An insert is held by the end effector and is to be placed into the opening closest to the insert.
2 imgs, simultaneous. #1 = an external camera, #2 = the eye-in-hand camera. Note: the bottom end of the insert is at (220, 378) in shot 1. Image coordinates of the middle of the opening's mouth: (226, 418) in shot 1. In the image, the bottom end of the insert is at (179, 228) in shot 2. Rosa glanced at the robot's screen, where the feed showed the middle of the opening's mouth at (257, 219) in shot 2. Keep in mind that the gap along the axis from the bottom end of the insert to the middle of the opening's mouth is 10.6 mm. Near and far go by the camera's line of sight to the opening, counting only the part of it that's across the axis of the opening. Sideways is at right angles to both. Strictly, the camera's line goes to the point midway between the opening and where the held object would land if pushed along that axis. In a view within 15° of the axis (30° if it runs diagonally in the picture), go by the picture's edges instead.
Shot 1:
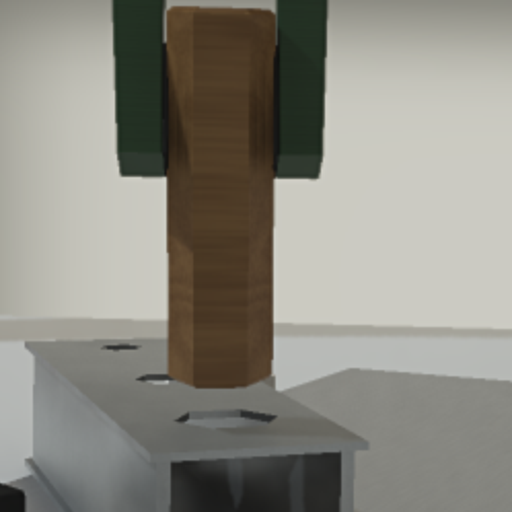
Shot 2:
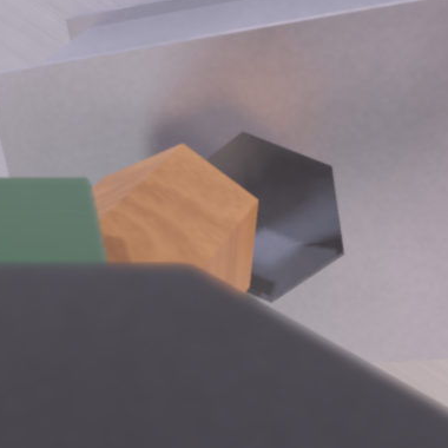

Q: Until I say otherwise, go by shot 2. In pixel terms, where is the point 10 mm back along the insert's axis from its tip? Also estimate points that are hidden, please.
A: (154, 255)
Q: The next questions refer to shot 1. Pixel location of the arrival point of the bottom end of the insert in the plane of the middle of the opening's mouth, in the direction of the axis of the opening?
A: (219, 425)
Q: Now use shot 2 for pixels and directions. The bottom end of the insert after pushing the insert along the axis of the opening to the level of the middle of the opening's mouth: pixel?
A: (198, 200)
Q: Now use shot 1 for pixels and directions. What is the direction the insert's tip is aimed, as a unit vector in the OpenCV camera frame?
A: [-0.03, 0.99, 0.16]
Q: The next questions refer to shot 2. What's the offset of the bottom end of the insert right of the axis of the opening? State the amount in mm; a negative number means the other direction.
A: -8.2
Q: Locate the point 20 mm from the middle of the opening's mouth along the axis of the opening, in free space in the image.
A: (226, 277)
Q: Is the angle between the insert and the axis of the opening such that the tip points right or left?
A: Right
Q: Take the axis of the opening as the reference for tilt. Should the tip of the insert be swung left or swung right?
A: It should be swung left.
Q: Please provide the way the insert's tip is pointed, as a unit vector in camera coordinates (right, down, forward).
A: [0.42, -0.43, 0.80]
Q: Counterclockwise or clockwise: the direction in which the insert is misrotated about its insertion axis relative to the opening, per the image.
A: clockwise
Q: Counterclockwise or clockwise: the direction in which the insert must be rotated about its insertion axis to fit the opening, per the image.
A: counterclockwise
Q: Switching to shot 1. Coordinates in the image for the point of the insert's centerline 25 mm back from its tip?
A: (220, 269)
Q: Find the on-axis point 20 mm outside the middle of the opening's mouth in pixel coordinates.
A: (228, 332)
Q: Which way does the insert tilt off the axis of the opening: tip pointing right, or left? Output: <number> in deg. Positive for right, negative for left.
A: 1
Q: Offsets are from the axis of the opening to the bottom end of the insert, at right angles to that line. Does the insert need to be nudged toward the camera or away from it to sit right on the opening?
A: Away from it
